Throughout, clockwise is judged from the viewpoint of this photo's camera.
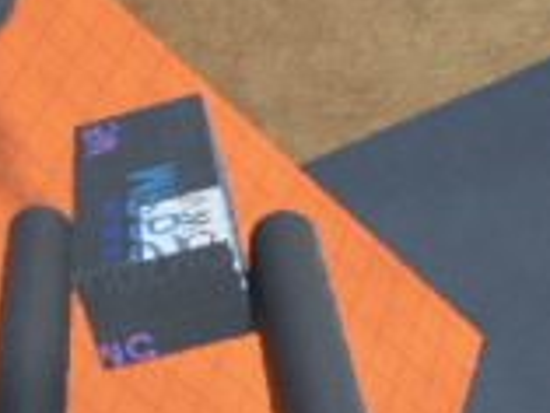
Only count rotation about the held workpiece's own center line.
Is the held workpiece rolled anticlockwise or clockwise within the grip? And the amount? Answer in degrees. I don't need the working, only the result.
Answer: anticlockwise, 18°
